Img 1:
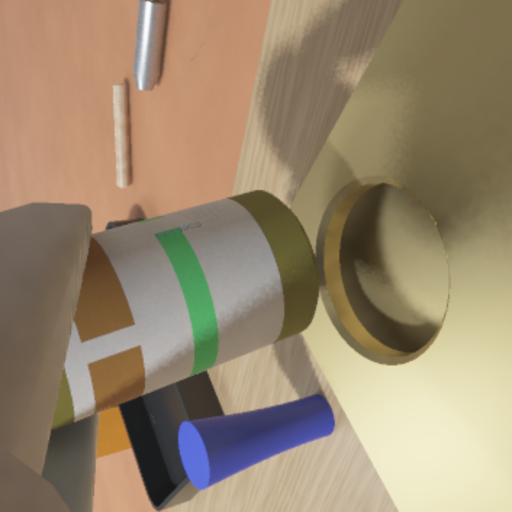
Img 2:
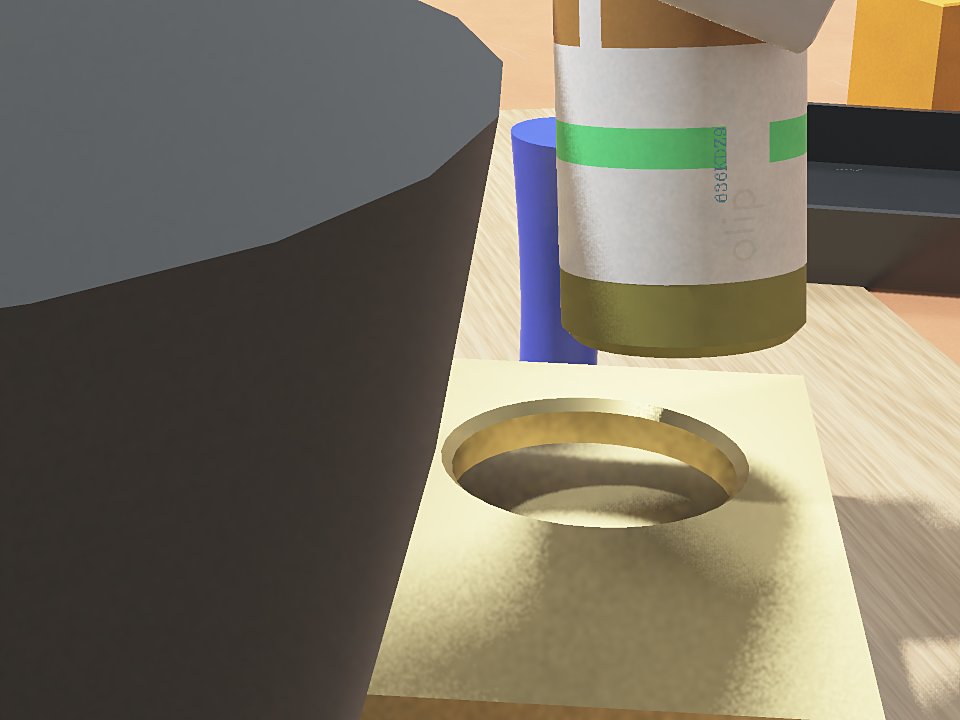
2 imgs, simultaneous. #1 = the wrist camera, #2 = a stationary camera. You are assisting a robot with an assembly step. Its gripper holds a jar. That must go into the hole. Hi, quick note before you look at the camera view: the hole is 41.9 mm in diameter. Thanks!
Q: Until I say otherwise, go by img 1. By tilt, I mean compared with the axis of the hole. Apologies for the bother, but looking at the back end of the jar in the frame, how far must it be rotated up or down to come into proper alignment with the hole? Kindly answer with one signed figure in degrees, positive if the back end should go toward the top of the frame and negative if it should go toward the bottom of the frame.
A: +8°

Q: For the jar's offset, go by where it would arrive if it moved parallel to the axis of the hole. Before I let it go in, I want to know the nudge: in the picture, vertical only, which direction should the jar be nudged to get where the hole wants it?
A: Down

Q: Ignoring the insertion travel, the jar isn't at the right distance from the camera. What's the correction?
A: Bring it closer to the camera.

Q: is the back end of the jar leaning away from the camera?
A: yes

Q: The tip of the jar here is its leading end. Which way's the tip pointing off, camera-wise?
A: Toward the camera.

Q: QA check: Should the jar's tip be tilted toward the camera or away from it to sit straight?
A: The tip should be tilted 5° away from the camera.
